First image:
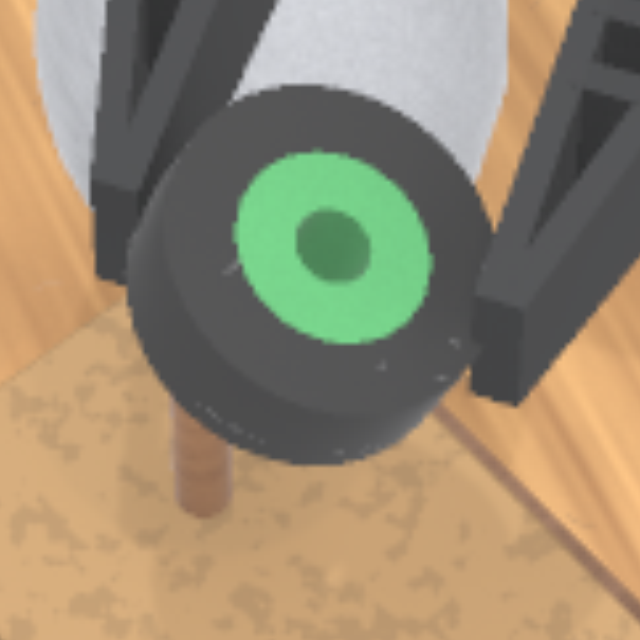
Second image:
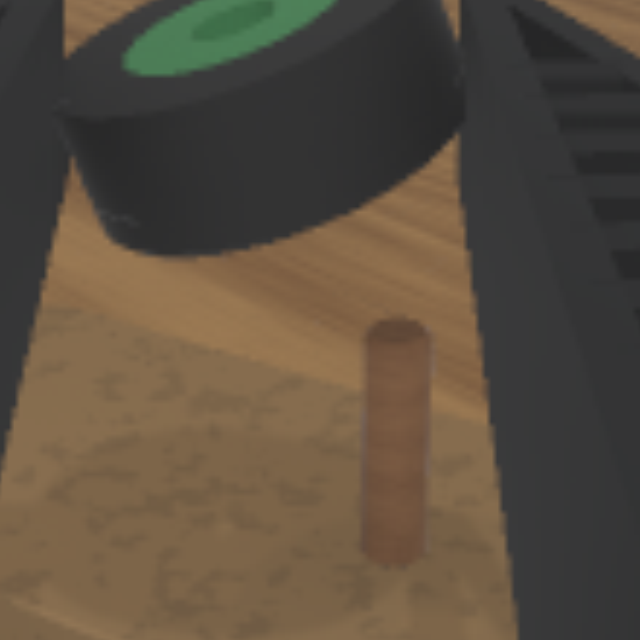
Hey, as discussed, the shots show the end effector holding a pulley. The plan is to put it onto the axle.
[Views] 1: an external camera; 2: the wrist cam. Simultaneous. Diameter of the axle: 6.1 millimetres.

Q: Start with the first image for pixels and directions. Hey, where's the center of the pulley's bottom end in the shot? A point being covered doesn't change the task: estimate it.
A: [289, 302]
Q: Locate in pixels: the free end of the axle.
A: [198, 370]
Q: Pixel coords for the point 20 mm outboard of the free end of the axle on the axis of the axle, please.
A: [194, 260]
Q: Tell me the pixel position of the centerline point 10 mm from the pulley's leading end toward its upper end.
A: [322, 260]
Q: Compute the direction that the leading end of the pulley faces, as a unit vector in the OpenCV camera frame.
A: [-0.28, 0.57, 0.77]
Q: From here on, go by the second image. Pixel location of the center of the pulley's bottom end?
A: [288, 158]
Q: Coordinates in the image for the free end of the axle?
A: [398, 330]
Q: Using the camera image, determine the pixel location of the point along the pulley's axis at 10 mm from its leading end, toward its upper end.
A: [246, 54]
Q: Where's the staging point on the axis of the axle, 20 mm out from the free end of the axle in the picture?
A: [401, 121]
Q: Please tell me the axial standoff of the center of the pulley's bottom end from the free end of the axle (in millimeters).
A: 16.8
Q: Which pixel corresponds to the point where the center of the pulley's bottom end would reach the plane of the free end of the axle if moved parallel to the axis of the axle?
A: [289, 333]
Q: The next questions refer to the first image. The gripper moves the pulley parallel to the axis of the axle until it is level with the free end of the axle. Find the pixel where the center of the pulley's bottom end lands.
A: [290, 394]
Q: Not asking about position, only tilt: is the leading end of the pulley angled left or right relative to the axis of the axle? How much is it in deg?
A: 19 deg left
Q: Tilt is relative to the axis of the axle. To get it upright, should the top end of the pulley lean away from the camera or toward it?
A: away
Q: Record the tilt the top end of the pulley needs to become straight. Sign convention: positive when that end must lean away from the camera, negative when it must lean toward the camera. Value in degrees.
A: 8°
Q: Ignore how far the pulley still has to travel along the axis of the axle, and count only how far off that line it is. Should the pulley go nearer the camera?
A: No
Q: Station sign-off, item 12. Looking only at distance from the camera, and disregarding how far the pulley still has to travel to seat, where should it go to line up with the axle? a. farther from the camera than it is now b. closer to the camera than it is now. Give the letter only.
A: a
